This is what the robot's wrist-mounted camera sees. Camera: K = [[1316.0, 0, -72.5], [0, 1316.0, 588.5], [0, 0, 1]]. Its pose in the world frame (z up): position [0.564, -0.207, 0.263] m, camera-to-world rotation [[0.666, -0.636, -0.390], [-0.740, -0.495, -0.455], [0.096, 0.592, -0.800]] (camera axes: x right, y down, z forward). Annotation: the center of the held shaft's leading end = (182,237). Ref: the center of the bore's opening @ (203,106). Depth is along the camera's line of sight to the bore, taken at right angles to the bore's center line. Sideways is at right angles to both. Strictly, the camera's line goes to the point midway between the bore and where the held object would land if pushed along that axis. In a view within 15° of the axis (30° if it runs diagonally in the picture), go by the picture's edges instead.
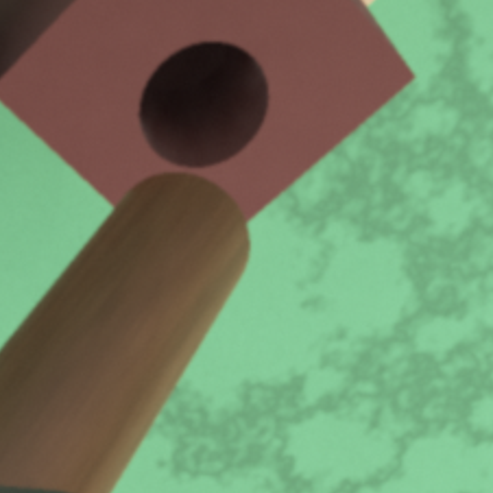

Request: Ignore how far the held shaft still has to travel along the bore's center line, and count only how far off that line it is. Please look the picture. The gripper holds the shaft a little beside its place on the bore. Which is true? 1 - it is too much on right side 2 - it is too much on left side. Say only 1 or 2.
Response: 2
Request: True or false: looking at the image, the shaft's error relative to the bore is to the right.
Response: False
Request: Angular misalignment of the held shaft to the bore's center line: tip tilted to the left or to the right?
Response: right
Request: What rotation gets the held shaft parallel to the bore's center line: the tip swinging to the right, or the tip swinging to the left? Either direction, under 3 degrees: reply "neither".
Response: left
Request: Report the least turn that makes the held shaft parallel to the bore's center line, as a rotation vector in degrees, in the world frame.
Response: [19, 17, 3]
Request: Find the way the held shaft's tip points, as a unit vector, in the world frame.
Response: [0.41, -0.32, -0.85]
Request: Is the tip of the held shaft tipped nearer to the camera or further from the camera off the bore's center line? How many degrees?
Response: further, 12 degrees
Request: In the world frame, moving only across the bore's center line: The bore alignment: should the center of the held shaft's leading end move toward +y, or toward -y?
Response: -y
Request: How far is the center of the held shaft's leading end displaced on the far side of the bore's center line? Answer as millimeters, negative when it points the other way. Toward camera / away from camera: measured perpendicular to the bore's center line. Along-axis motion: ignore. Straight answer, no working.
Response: 1
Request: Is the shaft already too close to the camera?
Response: No
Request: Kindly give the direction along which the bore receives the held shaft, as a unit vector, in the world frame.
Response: [0.14, 0.00, -0.99]
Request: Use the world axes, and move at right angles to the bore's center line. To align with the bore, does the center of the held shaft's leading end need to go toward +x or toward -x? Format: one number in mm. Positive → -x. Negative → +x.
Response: -8
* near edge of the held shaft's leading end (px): (166,178)
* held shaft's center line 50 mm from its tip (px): (51,423)
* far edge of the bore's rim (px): (221,162)
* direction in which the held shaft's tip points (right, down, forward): [0.43, -0.61, 0.67]
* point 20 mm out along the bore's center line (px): (224,162)
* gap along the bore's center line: 34 mm
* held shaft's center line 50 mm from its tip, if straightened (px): (245,451)
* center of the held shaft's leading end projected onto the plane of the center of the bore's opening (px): (152,136)
